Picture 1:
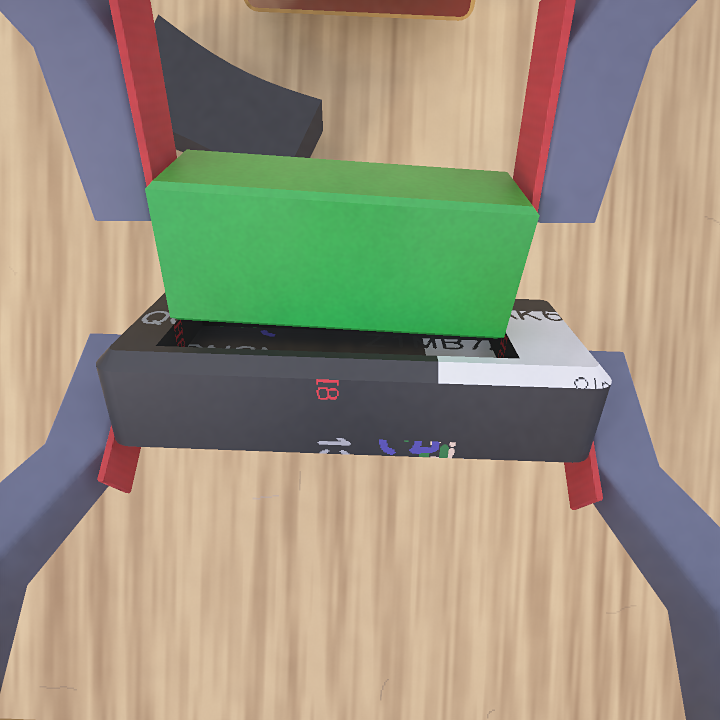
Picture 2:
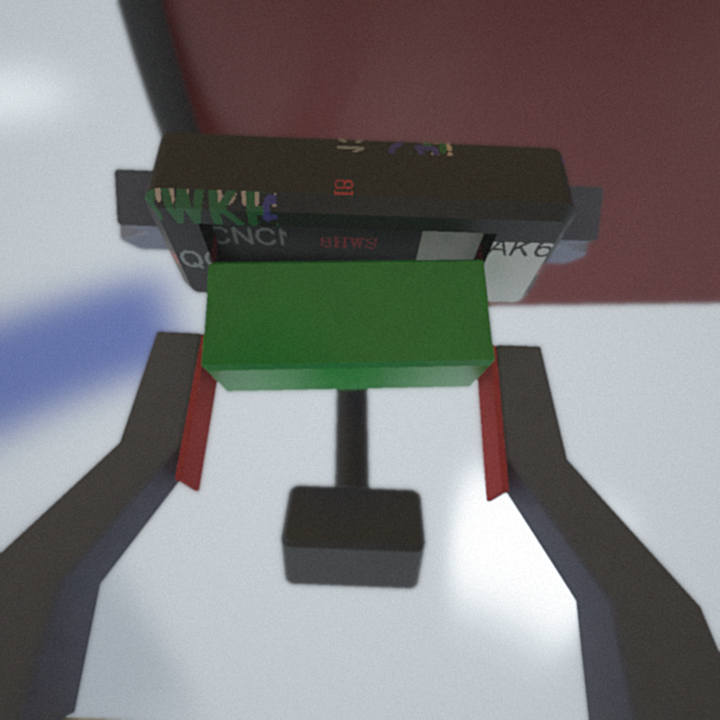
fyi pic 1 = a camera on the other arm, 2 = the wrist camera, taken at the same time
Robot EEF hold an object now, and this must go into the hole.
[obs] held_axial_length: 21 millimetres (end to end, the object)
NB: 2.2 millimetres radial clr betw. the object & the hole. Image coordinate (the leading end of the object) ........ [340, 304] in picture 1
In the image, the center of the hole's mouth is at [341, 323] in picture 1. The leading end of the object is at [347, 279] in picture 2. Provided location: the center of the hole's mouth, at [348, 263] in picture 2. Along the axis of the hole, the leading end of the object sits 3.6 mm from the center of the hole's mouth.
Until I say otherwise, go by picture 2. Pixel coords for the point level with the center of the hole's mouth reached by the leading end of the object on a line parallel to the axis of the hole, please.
[347, 264]
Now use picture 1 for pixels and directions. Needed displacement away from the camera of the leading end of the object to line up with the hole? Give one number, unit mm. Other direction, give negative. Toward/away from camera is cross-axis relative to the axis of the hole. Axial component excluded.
0
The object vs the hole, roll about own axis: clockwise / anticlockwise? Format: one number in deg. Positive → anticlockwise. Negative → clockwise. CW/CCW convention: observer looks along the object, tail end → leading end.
1
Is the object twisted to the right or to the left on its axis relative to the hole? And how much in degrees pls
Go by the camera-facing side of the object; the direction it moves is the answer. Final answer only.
1° right
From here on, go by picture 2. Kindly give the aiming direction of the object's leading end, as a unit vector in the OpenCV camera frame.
[-0.03, -0.95, 0.30]
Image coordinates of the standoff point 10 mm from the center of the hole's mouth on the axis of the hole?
[347, 305]
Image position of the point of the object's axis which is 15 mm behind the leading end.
[348, 350]
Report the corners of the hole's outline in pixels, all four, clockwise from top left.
[197, 223], [497, 233], [470, 296], [222, 289]
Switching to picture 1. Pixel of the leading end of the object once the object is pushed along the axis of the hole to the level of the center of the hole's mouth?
[340, 323]
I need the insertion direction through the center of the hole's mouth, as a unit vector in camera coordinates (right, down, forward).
[-0.03, 0.88, 0.48]
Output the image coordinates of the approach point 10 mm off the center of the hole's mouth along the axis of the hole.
[341, 265]
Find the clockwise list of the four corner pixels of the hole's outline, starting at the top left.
[198, 295], [491, 305], [520, 358], [155, 345]
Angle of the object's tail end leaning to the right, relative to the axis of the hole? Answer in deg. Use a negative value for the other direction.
2
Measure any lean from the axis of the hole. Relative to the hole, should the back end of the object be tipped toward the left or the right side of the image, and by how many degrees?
Toward the left side, 2 degrees
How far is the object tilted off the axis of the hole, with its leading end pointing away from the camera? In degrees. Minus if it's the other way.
9
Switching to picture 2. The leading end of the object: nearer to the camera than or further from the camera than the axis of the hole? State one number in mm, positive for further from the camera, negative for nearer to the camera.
0
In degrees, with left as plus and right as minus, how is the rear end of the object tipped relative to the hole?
-2°
